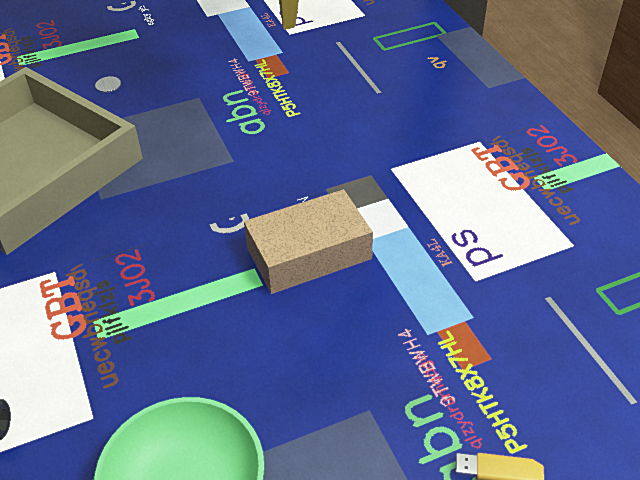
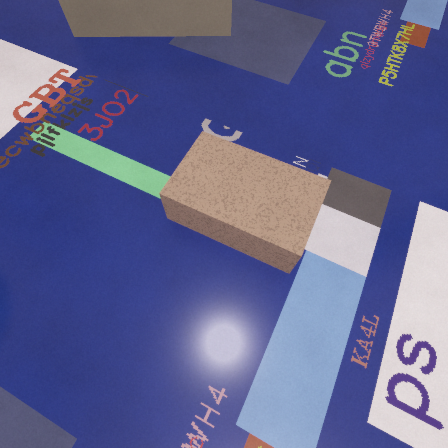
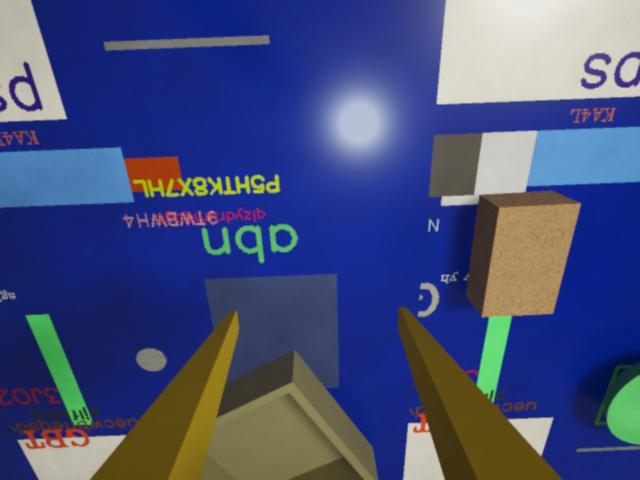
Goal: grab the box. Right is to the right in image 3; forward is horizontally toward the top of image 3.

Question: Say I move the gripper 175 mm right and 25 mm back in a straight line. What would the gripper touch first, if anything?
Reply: Nothing
